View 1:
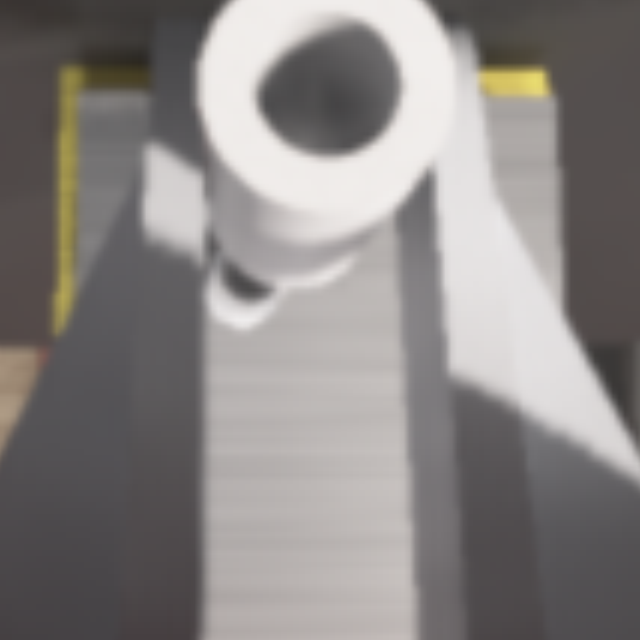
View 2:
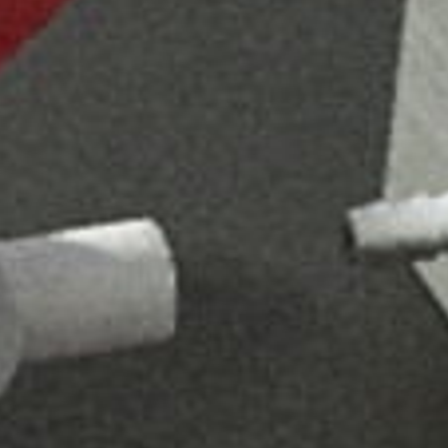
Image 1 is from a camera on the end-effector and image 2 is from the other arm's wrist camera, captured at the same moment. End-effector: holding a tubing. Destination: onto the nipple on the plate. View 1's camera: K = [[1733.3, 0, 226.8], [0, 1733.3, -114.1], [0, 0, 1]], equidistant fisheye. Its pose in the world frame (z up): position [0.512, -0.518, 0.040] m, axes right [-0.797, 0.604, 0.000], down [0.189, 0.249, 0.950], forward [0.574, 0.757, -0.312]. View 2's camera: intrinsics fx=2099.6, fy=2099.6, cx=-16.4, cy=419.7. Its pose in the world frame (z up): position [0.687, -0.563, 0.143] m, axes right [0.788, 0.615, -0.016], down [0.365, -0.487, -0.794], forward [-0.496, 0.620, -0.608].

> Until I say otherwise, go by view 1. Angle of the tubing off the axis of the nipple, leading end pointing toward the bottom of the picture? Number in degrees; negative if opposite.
-1

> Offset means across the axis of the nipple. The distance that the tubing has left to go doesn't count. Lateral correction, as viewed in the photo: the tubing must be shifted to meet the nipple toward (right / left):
Left

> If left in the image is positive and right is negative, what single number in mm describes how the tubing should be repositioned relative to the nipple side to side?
+2.1 mm

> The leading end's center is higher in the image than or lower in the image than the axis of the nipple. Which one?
Higher

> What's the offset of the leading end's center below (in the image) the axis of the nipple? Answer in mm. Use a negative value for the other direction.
-3.2

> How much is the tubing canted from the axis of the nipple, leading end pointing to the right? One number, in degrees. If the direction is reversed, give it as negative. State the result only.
2

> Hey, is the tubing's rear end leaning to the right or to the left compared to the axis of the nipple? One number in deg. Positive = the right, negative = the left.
-2
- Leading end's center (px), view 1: [292, 206]
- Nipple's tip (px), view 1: [251, 272]
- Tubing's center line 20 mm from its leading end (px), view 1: [303, 168]
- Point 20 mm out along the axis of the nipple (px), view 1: [265, 248]
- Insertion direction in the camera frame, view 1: [-0.04, 0.31, 0.95]
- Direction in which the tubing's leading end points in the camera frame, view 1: [0.00, 0.30, 0.95]
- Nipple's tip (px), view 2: [348, 239]
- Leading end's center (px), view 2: [157, 280]
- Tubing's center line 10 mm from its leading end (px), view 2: [64, 294]
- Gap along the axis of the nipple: 19.9 mm
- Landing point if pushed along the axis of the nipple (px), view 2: [338, 255]
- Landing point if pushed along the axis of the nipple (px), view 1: [274, 236]
